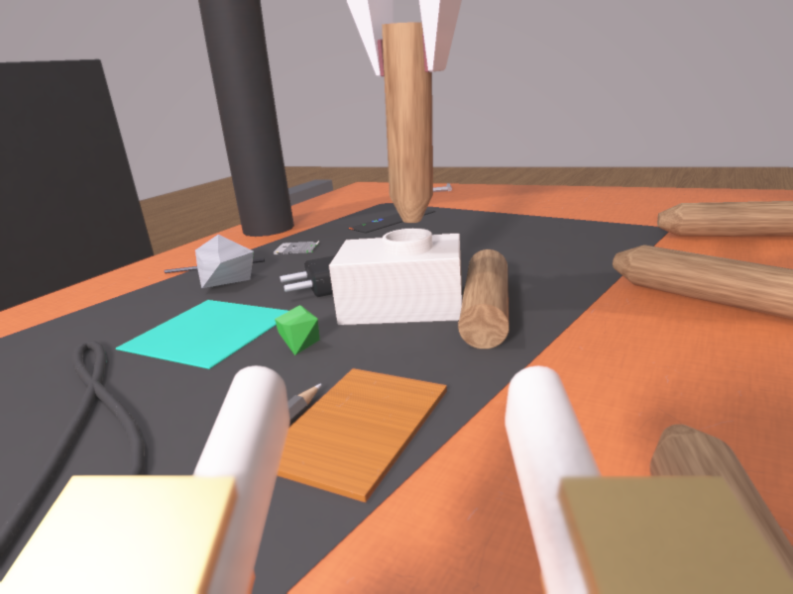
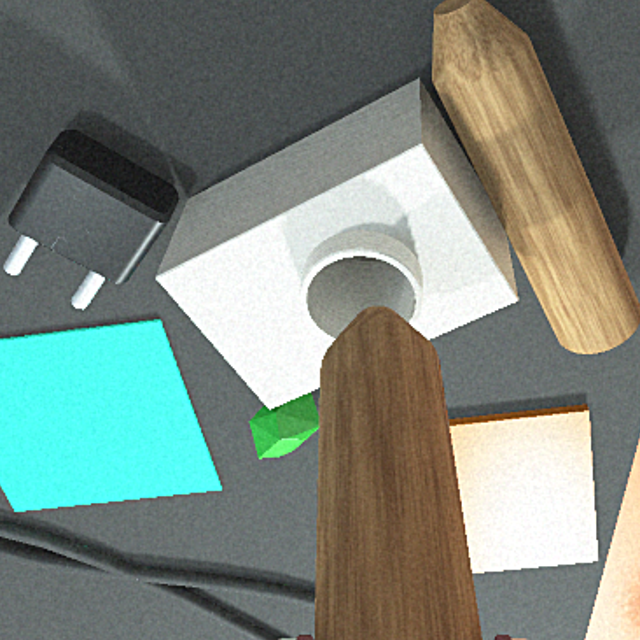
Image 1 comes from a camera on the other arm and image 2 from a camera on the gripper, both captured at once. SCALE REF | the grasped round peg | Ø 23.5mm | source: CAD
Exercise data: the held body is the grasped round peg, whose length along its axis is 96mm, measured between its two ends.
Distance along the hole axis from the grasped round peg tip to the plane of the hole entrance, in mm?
8.5 mm
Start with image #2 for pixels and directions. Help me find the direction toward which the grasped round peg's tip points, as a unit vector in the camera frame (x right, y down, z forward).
[-0.07, -0.51, 0.86]
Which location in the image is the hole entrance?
(361, 301)
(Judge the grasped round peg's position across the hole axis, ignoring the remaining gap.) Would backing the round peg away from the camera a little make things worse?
No
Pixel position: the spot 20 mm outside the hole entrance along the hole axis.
(356, 363)
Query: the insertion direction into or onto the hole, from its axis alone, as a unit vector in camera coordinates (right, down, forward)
[0.00, -0.50, 0.86]
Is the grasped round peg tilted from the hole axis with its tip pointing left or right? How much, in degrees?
left, 4°
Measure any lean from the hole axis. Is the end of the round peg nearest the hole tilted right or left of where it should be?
left
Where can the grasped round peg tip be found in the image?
(377, 324)
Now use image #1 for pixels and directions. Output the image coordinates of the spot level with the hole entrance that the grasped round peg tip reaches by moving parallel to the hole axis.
(413, 235)
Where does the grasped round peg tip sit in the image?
(412, 220)
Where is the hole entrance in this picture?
(407, 235)
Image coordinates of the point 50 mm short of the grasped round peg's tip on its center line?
(409, 124)
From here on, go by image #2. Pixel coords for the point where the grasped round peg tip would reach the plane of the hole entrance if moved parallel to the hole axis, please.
(378, 299)
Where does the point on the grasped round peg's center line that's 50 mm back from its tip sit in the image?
(390, 522)
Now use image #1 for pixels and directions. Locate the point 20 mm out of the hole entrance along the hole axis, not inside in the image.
(403, 199)
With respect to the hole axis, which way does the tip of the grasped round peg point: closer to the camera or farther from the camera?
farther
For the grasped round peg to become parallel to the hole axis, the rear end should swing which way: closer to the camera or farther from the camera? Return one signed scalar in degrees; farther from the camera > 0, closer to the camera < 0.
2
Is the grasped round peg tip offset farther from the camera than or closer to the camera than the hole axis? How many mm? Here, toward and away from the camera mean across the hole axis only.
closer, 1.8 mm
